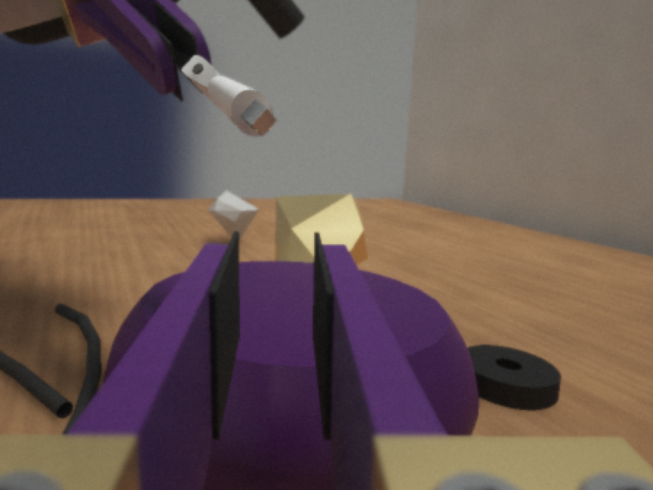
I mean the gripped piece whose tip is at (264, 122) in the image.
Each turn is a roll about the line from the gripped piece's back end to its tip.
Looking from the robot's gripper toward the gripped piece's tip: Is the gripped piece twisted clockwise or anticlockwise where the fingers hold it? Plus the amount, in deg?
Clockwise, 29°
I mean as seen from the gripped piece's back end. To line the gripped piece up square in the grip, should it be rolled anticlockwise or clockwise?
Anticlockwise
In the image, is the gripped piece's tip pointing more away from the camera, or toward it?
Toward
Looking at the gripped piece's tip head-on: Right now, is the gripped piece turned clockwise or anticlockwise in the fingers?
Anticlockwise
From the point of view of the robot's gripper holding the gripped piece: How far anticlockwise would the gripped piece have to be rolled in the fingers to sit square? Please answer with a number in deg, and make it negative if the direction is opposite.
29
